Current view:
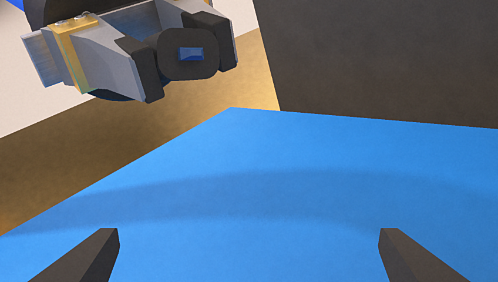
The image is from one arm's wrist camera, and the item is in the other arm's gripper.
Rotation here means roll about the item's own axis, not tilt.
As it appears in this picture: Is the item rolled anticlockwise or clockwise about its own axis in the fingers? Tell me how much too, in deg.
19° clockwise
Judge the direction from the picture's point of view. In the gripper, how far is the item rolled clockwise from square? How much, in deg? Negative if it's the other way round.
19
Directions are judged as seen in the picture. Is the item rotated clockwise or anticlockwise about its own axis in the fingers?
clockwise
